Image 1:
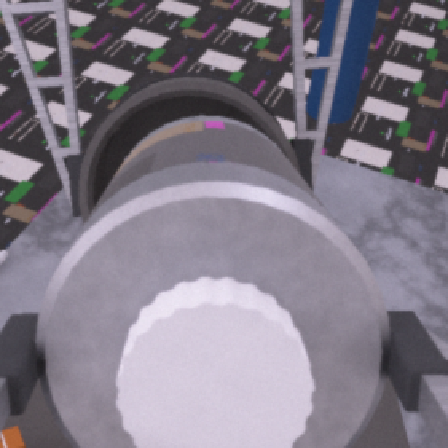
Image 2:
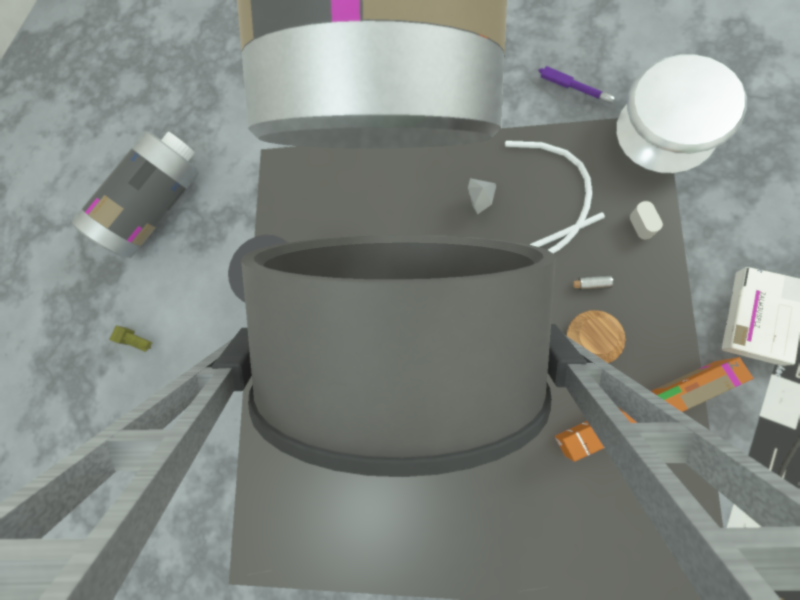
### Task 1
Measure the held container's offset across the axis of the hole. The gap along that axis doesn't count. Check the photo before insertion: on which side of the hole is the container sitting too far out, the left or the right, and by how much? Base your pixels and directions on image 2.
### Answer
The left, 5.2 mm

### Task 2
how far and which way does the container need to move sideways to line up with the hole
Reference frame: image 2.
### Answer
5.2 mm right
